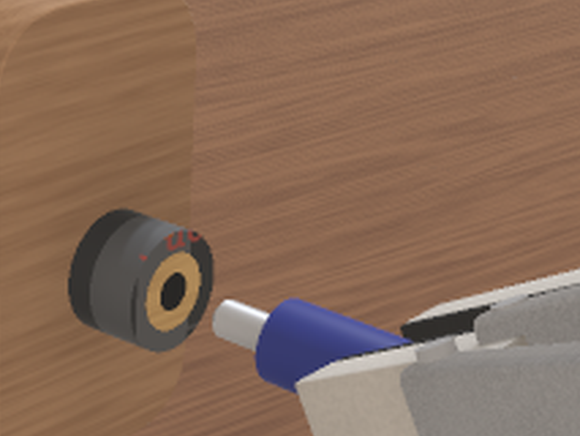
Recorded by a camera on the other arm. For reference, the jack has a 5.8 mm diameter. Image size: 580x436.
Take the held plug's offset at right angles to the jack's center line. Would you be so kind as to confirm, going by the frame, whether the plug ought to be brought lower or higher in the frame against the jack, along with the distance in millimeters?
Higher, 0.9 mm
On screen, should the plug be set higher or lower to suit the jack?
higher
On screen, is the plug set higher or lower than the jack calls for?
lower
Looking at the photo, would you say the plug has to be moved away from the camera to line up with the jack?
Yes
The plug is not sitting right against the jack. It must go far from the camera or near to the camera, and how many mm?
Far from the camera, by 1.5 mm.
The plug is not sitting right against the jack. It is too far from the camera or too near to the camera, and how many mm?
Too near to the camera, by 1.5 mm.
